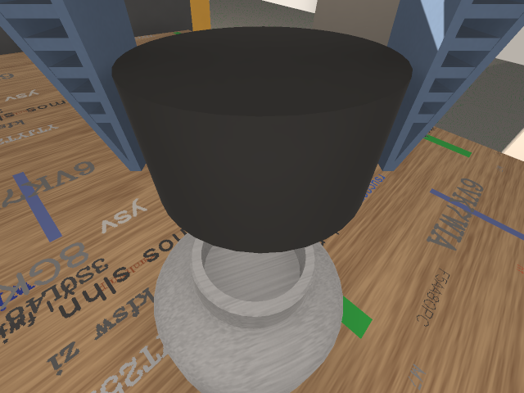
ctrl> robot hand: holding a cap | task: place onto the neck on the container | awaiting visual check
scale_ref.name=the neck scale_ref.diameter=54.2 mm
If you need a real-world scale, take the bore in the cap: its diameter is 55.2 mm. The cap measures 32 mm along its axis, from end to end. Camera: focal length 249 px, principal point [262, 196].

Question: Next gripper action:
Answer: Tilt the cap's rear end 4° right, pivoting on its leading end. Then guide it straight on.
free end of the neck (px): [254, 249]
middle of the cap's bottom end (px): [262, 169]
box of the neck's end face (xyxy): [192, 205, 314, 312]
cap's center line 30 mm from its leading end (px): [262, 61]
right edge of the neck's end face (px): [314, 255]
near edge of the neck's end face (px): [248, 312]
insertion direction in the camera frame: [-0.08, 0.70, 0.71]
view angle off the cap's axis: 53°
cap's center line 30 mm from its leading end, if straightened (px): [272, 62]
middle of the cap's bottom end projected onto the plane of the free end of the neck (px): [254, 249]
